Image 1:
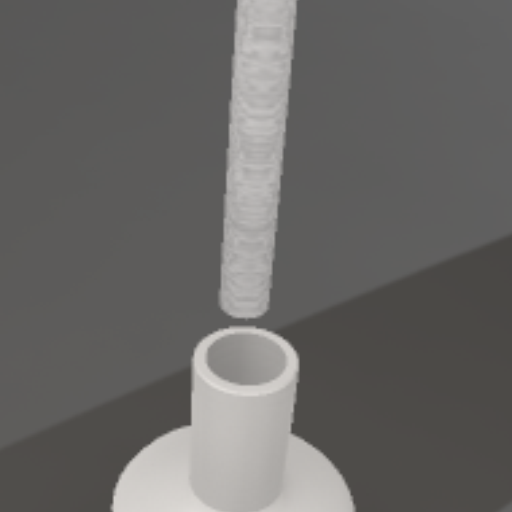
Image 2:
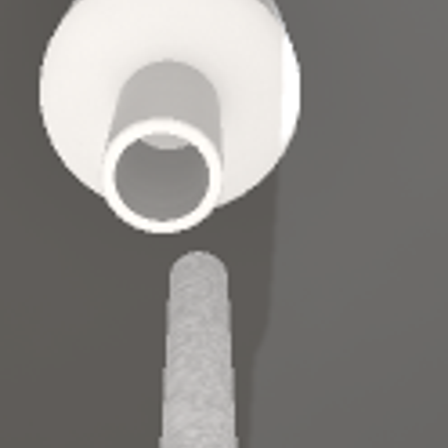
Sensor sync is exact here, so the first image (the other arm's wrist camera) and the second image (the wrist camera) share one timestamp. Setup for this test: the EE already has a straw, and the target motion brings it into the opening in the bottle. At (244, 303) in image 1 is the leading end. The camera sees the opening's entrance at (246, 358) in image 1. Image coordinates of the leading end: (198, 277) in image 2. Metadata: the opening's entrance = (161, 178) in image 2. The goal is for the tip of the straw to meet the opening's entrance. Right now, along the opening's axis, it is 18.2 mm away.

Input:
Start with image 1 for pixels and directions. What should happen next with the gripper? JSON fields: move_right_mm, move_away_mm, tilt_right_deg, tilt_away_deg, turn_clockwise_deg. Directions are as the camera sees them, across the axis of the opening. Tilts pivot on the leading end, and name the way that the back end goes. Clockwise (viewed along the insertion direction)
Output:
{"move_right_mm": 1.1, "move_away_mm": 8.5, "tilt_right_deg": 0, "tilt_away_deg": 0, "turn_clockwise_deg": 0}
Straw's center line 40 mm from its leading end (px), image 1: (262, 66)
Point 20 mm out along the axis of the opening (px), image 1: (254, 264)
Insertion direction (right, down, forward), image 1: [-0.05, 0.69, 0.72]
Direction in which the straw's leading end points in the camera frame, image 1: [-0.05, 0.69, 0.72]
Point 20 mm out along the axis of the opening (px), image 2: (156, 239)
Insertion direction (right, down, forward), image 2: [0.00, -0.53, 0.85]
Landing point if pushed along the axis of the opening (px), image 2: (198, 218)
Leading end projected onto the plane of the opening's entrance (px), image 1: (237, 390)
